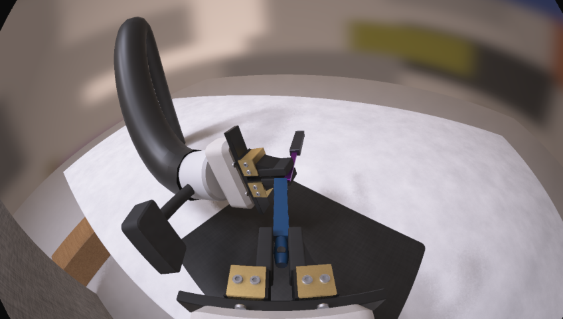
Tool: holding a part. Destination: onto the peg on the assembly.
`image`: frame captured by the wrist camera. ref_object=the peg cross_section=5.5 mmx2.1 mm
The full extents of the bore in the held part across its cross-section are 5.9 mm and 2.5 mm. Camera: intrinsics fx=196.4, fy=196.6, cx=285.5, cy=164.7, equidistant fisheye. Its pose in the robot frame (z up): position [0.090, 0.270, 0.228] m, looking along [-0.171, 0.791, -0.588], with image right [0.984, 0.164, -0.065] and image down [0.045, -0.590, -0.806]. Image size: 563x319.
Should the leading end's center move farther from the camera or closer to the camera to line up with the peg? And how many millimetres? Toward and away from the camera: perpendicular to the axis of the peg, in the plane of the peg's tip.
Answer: 2.0 mm closer
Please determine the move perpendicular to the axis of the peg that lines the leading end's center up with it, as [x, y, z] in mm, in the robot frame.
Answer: [5.4, 0.0, 0.4]
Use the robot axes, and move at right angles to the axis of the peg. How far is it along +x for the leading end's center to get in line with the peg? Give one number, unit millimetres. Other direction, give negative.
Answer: 5.4
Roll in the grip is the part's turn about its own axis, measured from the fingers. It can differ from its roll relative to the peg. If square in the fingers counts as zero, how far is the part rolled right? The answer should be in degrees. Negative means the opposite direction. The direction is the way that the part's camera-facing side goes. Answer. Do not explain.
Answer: 0.0
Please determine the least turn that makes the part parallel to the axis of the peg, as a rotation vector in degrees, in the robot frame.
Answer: [1, -1, -11]
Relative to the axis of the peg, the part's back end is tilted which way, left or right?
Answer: right
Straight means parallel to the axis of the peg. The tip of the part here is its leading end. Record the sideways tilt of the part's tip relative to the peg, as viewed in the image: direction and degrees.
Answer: Left, 10.4°
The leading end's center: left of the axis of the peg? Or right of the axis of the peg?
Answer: left
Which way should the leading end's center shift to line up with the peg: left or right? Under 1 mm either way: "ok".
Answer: right
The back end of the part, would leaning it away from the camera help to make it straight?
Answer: Yes
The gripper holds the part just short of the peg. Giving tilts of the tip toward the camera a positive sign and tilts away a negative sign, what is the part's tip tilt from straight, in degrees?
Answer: -4.2°
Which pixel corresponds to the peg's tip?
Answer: [287, 180]
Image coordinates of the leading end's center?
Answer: [280, 181]
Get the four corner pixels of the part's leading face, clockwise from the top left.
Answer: [274, 177], [287, 177], [286, 184], [274, 184]
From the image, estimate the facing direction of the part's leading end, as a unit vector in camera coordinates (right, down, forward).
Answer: [-0.03, -0.51, 0.86]
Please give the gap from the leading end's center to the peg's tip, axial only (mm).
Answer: 1.3
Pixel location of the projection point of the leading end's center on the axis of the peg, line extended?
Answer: [286, 181]
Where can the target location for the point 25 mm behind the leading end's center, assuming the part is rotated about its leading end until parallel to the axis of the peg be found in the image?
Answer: [274, 201]
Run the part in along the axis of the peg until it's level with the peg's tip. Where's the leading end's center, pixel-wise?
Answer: [280, 180]
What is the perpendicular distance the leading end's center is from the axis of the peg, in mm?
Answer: 5.4
